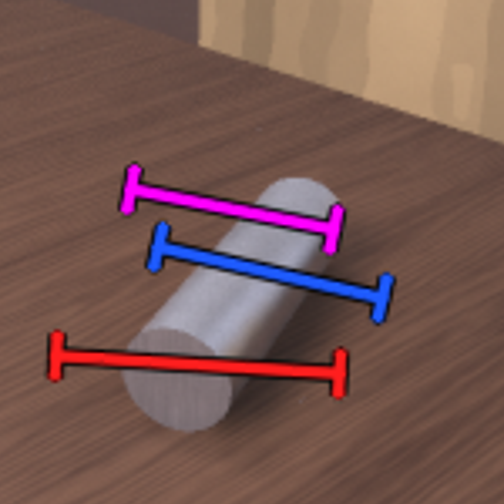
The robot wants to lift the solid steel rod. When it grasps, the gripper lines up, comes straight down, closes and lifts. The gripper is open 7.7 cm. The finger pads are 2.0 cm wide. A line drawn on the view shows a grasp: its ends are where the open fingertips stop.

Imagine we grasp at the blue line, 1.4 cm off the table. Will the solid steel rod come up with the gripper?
Yes
